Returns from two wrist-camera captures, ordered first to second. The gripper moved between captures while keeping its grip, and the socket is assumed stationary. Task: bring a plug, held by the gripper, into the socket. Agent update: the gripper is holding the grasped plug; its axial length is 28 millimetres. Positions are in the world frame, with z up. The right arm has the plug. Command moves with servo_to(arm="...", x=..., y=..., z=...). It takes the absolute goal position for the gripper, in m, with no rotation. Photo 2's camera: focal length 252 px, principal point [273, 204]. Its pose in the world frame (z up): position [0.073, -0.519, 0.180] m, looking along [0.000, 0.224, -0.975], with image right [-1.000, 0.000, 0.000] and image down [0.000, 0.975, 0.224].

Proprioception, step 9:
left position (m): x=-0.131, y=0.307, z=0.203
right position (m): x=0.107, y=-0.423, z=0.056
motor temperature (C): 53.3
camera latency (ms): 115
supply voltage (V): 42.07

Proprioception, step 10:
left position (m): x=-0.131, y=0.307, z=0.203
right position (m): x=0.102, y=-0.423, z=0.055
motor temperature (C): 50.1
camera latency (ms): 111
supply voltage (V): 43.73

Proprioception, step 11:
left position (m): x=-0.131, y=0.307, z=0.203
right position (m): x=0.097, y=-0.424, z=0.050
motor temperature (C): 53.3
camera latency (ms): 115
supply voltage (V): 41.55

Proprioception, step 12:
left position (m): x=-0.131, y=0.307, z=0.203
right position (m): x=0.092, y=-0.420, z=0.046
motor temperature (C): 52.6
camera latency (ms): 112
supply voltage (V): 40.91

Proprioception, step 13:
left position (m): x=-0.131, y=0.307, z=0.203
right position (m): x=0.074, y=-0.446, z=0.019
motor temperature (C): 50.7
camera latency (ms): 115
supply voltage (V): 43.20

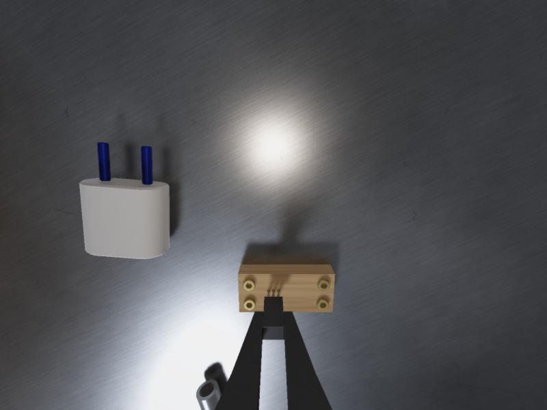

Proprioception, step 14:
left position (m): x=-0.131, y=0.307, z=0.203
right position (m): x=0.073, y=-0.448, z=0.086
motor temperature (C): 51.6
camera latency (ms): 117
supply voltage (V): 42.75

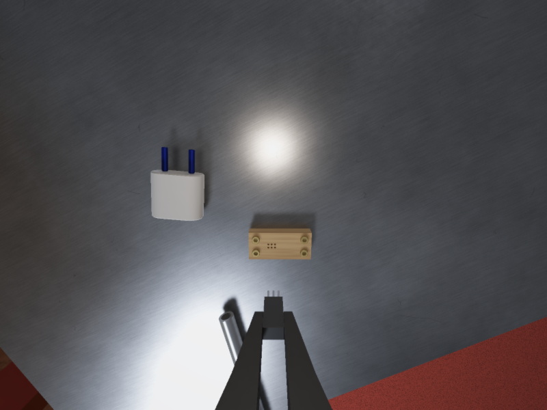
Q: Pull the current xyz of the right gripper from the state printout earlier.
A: x=0.073, y=-0.448, z=0.086
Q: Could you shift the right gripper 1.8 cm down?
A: servo_to(arm="right", x=0.073, y=-0.448, z=0.068)
